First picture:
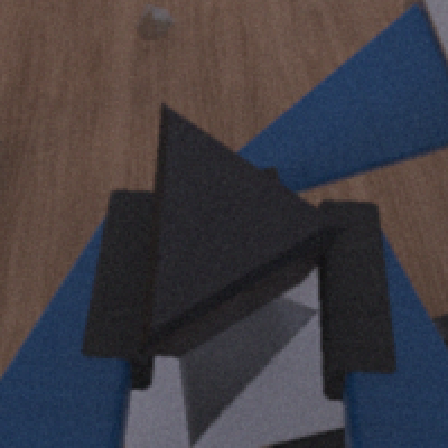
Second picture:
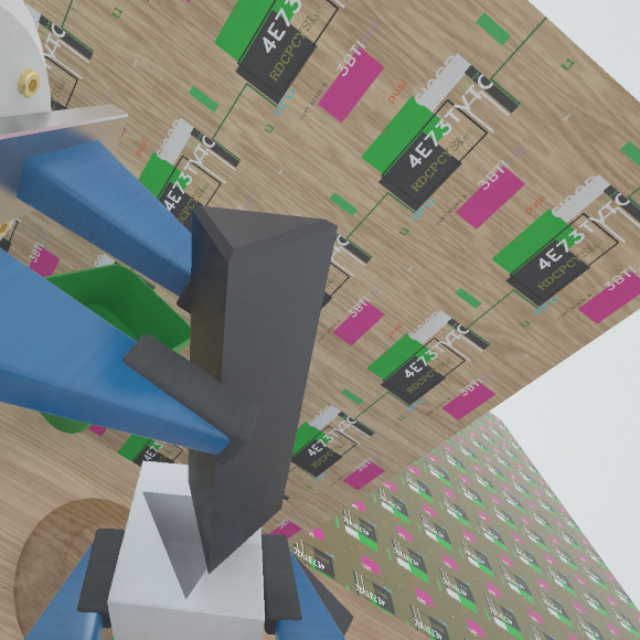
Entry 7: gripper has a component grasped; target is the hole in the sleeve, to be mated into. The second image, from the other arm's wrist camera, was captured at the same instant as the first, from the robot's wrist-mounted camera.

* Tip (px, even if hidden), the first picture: (224,277)
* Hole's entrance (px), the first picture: (224,332)
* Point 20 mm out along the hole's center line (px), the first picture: (222,328)
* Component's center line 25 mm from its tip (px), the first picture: (222,264)
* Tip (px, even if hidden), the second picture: (225,520)
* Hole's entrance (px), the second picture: (193,526)
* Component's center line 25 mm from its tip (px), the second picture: (232,450)
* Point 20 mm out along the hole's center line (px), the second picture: (194,474)
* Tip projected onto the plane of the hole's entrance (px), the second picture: (224,535)
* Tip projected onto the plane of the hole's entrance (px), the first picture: (225,280)

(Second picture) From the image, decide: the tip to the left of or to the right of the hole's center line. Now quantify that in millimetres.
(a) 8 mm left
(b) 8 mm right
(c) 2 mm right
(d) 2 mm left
b

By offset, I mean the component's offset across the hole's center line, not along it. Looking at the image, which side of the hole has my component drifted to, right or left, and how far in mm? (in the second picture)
Right, 8 mm

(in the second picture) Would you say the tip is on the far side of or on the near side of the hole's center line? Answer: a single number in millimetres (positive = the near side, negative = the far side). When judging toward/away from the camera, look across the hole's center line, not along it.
2

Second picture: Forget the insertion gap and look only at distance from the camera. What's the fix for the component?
Move it away from the camera.

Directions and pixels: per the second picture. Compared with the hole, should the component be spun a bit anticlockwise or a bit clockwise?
anticlockwise
